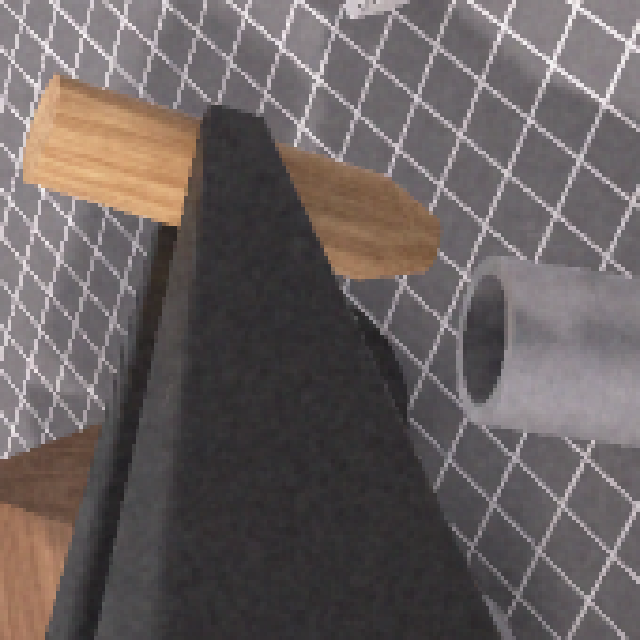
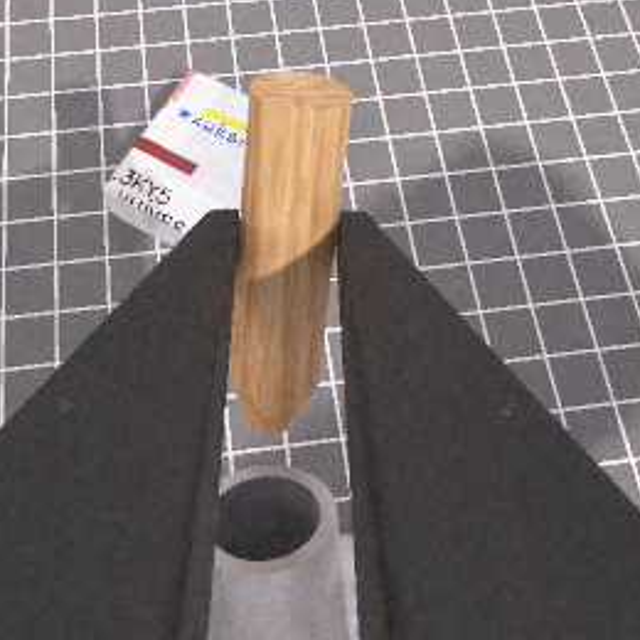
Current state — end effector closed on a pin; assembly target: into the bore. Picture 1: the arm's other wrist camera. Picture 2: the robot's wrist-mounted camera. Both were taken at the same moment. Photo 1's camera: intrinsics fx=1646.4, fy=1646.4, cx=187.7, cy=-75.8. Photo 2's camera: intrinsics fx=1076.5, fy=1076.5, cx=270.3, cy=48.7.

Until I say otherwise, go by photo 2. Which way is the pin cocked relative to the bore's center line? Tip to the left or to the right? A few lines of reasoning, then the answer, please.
Tip at [269, 417]
30 mm back along its center line: [293, 167]
If it were straight, that would be at [239, 166]
The difference has a component of 53.9 px to the right
At about 10.13 px/mm, that's 53.9 / 10.13 = 5.3 mm
Its rear end leans asin(5.3 / 30) = 10° that way, so its tip points to the left
Final answer: Left
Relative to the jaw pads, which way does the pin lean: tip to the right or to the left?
Left
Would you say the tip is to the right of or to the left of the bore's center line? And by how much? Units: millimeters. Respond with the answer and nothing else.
1.8 mm right
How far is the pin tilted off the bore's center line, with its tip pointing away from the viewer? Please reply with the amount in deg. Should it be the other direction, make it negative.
1
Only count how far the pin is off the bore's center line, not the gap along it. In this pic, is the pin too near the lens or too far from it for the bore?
Too far
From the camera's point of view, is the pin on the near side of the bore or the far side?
The far side.
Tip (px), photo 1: [427, 244]
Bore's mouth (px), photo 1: [484, 338]
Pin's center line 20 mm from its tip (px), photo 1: [230, 184]
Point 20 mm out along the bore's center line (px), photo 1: [265, 306]
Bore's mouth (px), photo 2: [263, 516]
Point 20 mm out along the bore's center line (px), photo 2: [242, 348]
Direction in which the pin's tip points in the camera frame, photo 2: [-0.08, 0.94, 0.34]
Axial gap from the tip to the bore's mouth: 4.2 mm
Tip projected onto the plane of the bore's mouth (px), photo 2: [273, 449]
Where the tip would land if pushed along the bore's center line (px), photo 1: [470, 250]
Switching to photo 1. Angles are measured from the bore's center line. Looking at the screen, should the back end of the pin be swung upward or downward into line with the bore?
downward
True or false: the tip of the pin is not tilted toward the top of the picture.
True
